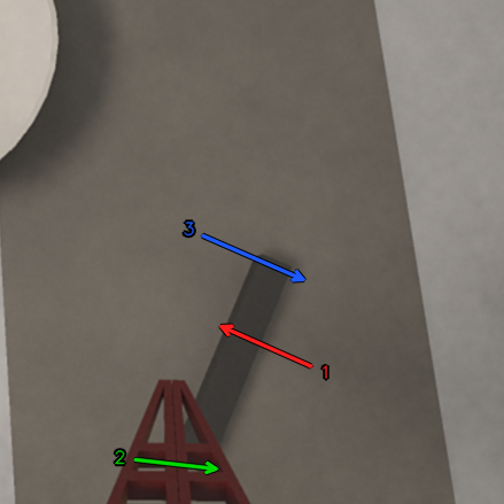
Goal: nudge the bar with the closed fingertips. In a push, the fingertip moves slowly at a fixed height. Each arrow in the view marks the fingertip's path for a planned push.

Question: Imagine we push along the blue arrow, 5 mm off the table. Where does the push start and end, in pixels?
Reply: From [203, 235] to [303, 279]

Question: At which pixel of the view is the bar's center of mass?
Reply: [232, 358]

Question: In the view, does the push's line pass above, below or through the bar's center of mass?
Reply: Above it

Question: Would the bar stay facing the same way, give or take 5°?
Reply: No.
